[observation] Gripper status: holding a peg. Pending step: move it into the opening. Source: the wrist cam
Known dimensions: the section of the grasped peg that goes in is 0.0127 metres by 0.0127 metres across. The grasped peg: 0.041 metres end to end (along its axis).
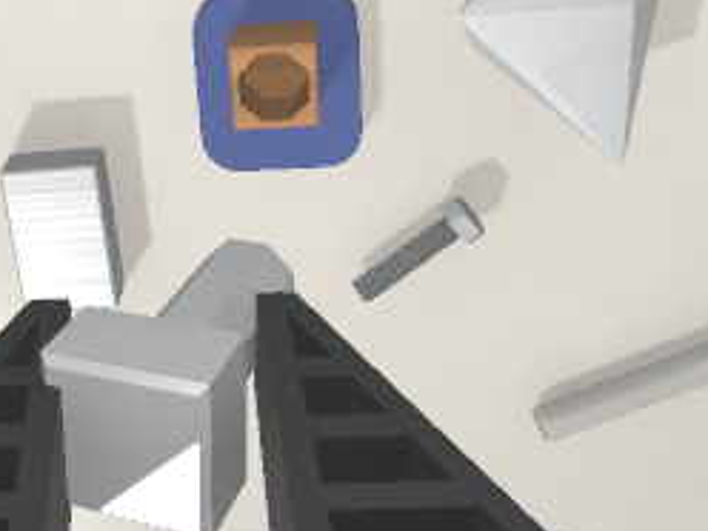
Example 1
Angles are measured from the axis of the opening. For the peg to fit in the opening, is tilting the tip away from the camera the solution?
Yes
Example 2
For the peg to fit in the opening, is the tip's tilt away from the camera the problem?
No
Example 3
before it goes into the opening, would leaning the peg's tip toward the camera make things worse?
yes
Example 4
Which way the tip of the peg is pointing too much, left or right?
It points too much to the right.
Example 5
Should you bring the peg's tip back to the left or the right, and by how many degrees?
The left, 16°
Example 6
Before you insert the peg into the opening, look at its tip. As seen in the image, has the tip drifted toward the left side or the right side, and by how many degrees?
The right side, 16 degrees
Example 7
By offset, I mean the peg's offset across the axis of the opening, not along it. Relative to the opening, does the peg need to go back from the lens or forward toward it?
Forward toward the lens, 5 mm.
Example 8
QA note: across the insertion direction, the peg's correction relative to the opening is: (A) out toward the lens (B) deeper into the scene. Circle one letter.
A
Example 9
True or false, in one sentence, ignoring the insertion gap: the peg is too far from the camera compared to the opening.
True, it is too far from the camera.
